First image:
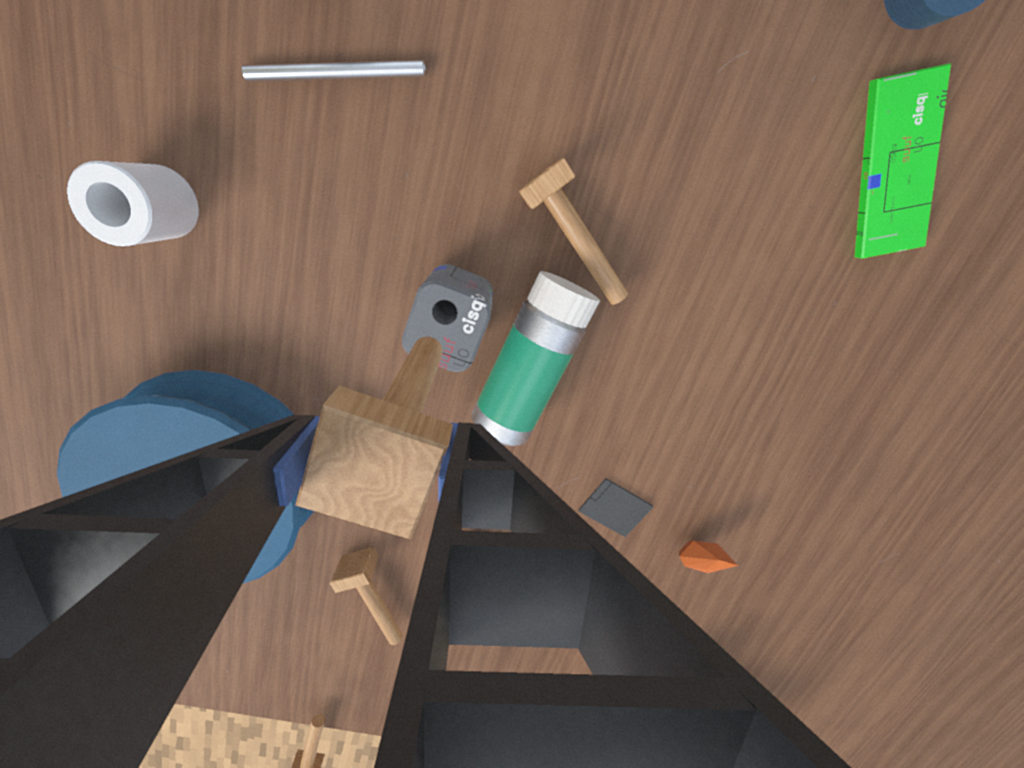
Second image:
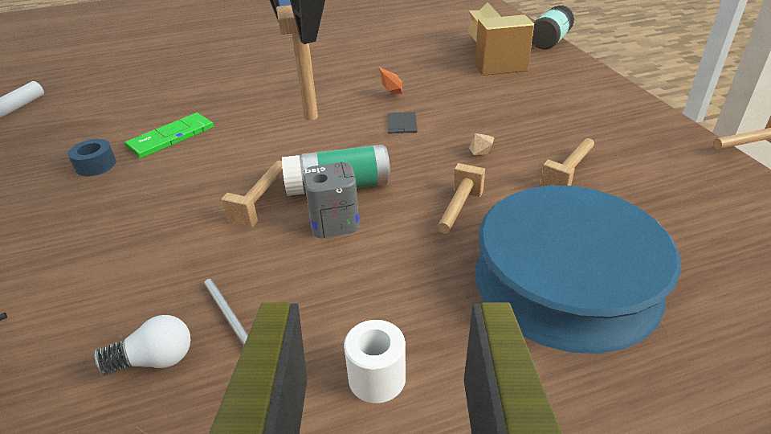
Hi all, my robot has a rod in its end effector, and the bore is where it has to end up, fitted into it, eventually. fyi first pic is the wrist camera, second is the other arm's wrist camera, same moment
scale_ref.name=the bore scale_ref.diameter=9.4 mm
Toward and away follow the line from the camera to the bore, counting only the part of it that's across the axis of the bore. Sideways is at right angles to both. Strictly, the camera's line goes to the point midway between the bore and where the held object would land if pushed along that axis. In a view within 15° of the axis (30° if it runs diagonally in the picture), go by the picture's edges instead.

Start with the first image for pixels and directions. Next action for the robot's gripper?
Shift the rod 0.6 mm away from the viewer. Then guide it straight in.
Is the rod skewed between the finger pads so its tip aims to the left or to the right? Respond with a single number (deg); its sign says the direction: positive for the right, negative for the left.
0
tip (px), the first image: [427, 350]
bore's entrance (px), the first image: [444, 312]
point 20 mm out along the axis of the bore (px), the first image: [437, 328]
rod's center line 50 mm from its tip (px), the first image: [383, 446]
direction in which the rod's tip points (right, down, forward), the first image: [-0.01, -0.37, 0.93]
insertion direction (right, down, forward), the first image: [-0.01, -0.37, 0.93]
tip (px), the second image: [310, 116]
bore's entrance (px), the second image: [320, 178]
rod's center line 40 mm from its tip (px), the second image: [301, 48]
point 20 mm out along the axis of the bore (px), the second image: [316, 150]
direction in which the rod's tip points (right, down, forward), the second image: [0.03, 0.78, 0.63]
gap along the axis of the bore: 42.5 mm
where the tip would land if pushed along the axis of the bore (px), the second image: [319, 178]
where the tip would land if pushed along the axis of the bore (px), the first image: [446, 311]
